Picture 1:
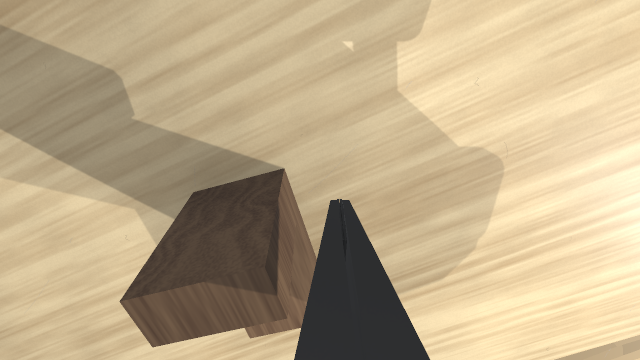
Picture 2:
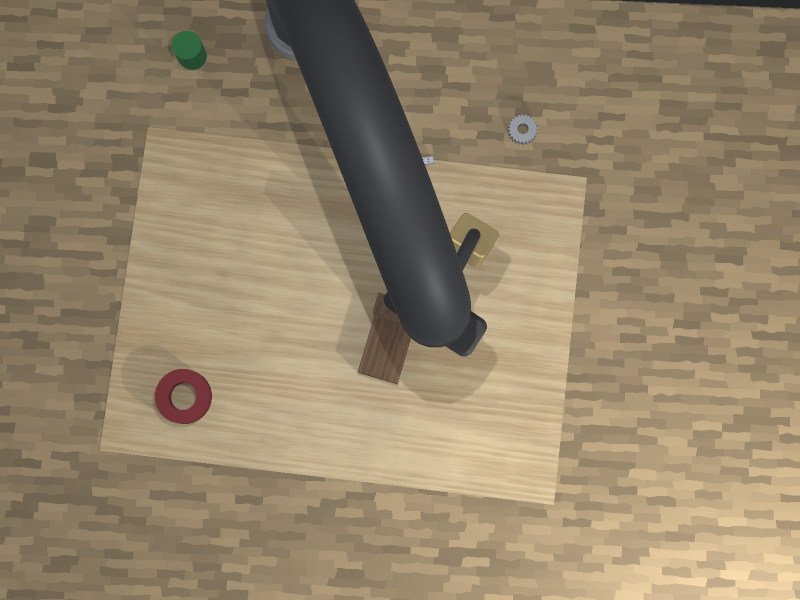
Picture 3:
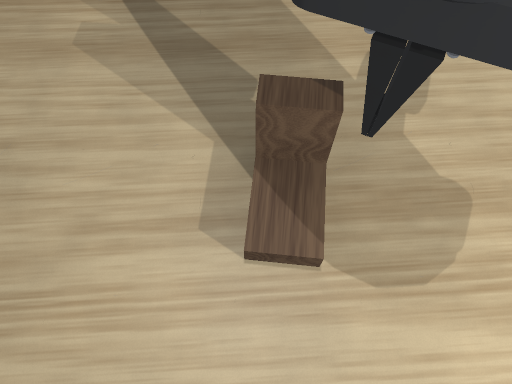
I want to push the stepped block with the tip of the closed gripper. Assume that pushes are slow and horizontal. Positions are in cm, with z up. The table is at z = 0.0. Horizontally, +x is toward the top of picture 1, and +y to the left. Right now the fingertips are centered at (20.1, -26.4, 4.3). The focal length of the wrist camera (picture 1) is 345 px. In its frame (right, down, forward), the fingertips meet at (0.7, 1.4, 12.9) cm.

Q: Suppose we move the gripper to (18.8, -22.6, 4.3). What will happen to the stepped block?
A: It slides, and turns counterclockwise by about 20° (seen from above).

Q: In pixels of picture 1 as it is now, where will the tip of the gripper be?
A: (240, 245)

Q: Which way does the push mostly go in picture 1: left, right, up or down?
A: left

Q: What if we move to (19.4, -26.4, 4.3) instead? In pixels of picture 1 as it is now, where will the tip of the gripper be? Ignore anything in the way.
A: (339, 232)

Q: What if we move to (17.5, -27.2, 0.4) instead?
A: (349, 219)

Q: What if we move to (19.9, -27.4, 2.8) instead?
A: (361, 201)
